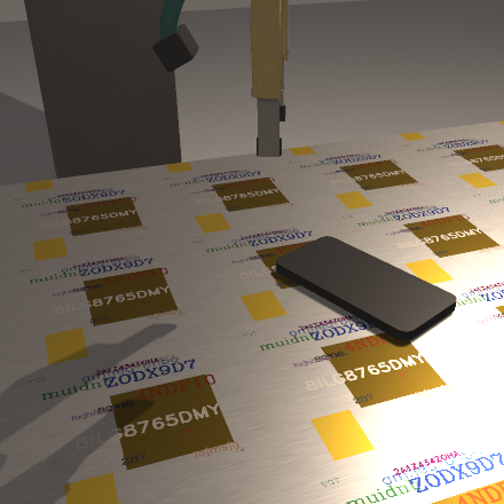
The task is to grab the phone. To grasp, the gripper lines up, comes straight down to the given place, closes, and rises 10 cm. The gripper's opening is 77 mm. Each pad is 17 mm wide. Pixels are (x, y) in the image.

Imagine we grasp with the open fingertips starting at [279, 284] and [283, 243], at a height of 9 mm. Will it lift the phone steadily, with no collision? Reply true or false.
false
